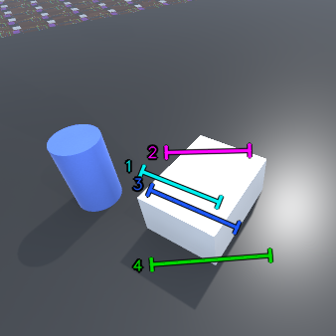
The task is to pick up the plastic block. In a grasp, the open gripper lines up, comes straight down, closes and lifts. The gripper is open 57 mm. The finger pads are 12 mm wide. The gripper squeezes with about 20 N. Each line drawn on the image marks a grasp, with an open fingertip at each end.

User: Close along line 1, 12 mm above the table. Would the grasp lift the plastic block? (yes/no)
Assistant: no
